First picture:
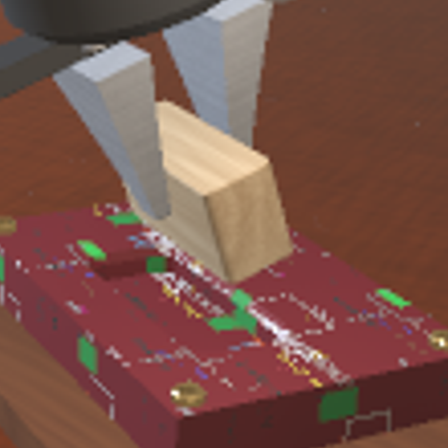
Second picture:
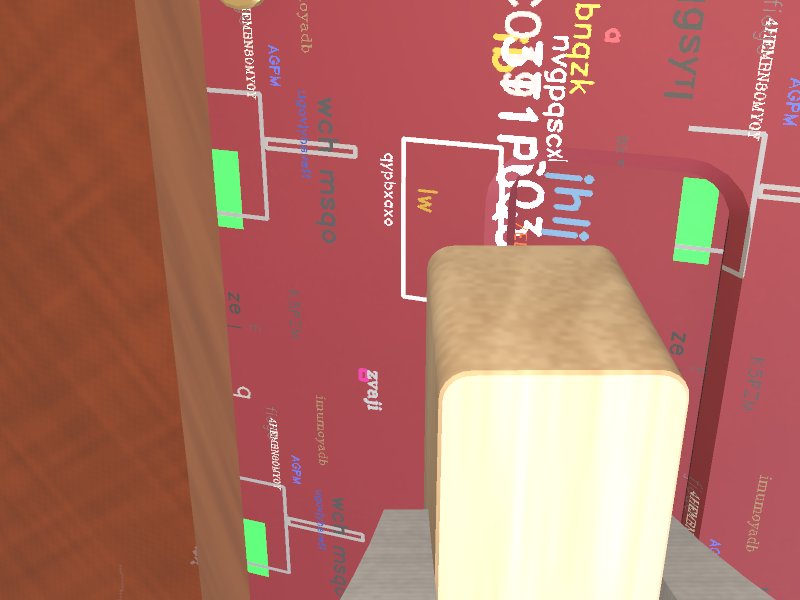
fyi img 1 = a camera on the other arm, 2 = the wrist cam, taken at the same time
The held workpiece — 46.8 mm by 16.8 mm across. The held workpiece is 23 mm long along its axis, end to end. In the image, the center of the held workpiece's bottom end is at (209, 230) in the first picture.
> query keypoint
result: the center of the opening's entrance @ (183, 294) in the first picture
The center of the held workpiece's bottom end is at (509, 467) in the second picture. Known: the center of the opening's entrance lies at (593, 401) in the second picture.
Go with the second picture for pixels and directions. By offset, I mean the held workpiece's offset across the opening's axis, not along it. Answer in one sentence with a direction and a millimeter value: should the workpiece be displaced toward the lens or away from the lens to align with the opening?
It should be displaced 1.5 mm toward the lens.
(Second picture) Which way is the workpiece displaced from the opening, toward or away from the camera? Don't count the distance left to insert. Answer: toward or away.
away
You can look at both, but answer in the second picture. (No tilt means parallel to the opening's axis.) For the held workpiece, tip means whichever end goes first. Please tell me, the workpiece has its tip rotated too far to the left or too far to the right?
Too far to the left.
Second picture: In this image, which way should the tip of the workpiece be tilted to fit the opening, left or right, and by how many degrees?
Right, 19 degrees
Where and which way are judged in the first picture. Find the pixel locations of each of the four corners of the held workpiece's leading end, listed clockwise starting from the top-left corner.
(129, 211), (189, 180), (297, 251), (231, 287)
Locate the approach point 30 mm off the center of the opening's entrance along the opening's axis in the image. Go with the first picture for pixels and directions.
(188, 169)
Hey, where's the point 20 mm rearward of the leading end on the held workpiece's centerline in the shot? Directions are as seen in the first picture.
(187, 154)
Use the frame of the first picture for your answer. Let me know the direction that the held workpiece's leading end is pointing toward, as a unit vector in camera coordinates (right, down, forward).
[0.28, 0.86, 0.43]
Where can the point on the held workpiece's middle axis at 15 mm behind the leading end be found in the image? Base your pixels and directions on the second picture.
(530, 571)
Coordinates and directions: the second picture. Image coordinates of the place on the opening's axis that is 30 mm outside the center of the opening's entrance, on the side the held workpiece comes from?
(541, 581)
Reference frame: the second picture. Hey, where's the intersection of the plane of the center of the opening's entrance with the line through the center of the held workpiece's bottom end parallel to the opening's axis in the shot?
(539, 394)
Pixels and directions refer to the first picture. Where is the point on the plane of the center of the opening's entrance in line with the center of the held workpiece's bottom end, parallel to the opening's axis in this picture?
(205, 289)
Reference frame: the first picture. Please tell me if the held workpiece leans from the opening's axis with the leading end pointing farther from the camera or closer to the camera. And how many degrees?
Farther, 10 deg
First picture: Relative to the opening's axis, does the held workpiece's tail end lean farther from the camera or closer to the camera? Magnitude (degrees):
Closer, 10 deg
